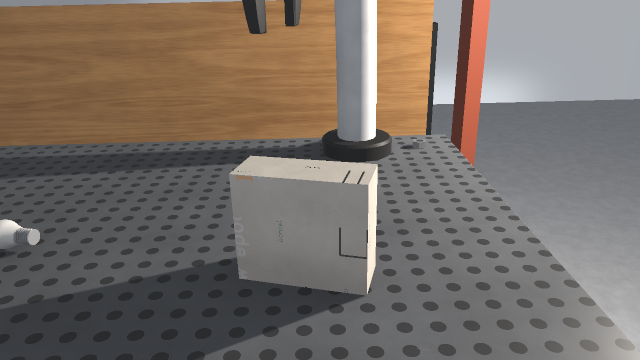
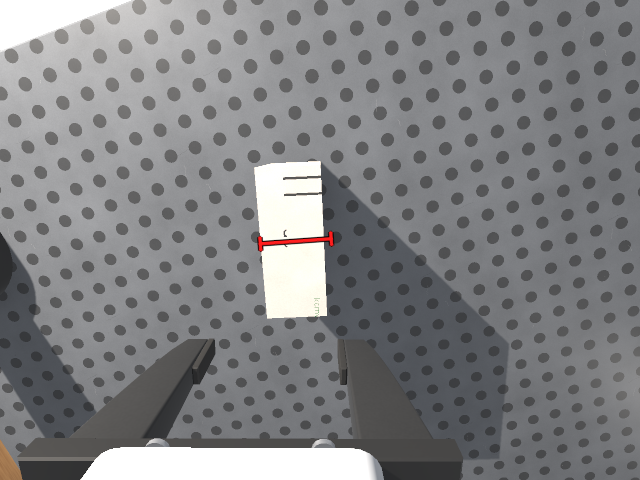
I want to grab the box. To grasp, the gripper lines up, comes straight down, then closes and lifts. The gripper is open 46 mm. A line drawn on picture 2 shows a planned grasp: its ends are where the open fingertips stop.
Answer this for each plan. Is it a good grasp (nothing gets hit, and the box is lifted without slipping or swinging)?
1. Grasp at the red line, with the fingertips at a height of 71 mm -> Yes
